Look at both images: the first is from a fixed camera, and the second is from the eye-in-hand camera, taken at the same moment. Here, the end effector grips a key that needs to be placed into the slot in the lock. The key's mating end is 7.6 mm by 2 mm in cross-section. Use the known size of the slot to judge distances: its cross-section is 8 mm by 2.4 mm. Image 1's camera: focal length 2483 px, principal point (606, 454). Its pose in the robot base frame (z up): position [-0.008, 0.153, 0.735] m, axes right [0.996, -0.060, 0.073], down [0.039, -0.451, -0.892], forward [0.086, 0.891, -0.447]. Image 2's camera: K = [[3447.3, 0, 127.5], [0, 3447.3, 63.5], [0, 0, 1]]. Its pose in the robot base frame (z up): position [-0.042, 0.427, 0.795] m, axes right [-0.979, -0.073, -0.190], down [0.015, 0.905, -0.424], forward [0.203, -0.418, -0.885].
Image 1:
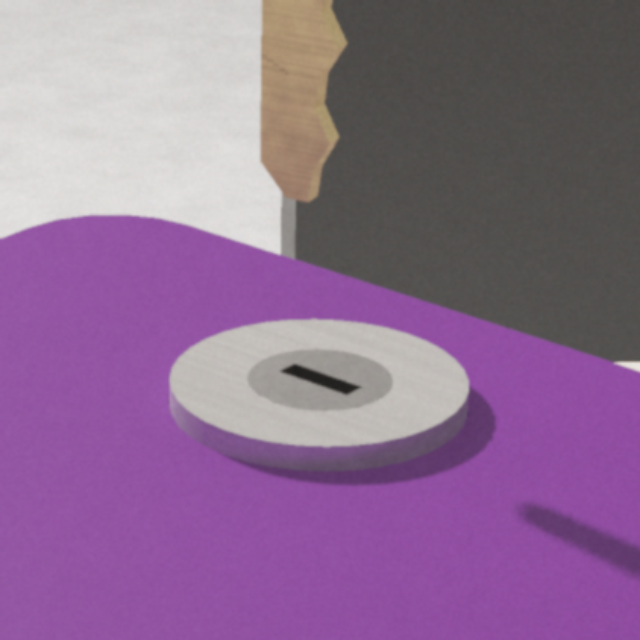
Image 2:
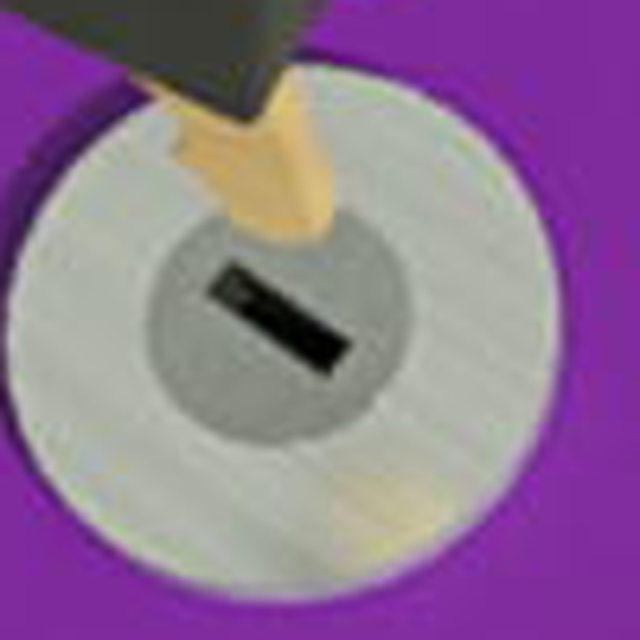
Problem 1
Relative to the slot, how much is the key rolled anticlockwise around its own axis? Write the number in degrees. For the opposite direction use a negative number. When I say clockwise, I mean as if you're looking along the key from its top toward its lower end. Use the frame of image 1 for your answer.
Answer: 12
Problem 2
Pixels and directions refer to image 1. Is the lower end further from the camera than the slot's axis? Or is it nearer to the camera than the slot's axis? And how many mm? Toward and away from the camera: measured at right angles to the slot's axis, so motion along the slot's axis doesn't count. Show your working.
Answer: Image 1: lower end at (301, 196), slot at (320, 379)
Image 2: lower end at (264, 215), slot at (278, 318)
Let g be the gap along the axis, d the offset away from image 1's camera, and s the offset to the right in image 1
s ≈ -2.1 mm
In image 1 it looks 16.6 mm out along the axis: 0.91 g + 0.42 d = 16.6
In image 2 it looks 4.5 mm out along the axis: 0.39 g - 0.85 d + 0.35 s = 4.5
Solving: g = 17.4 mm, d = 1.8 mm
So: further, 1.8 mm
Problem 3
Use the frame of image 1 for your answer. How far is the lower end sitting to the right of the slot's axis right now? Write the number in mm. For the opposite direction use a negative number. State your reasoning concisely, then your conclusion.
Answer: Lower end at (301, 196), slot at (320, 379)
Gap along the axis ≈ 17.5 mm
Pushed straight in, it lands at (298, 370)
Its miss has a component of 22.4 px to the left
Scale that way ≈ 10.71 px/mm
Offset = 22.4 / 10.71 = 2.1 mm
So: -2.1
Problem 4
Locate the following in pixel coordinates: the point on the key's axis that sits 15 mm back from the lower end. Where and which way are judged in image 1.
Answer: (304, 37)
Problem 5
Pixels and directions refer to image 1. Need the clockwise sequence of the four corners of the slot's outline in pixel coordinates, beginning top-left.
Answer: (278, 371), (294, 363), (362, 387), (346, 395)
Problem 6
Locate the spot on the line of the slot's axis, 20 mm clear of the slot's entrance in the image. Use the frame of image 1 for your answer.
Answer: (325, 178)
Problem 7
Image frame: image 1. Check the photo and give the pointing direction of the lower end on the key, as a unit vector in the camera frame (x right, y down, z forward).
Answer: [-0.07, 0.89, 0.45]
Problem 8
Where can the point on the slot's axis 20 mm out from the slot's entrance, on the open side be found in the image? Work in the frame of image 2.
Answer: (210, 158)
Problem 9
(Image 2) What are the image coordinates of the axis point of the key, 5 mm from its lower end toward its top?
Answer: (246, 171)
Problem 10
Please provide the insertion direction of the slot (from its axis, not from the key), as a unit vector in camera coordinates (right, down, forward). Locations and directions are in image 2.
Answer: [0.19, 0.42, 0.89]
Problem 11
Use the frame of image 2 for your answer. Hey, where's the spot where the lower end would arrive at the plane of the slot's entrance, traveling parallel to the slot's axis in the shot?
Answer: (319, 350)
